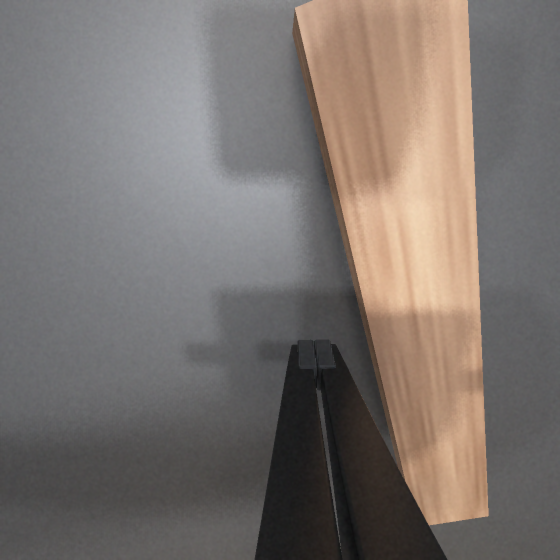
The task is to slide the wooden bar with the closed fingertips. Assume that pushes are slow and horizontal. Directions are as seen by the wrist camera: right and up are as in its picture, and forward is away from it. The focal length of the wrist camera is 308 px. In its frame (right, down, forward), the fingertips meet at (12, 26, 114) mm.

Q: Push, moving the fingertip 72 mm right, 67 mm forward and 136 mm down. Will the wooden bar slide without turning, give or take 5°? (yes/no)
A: yes
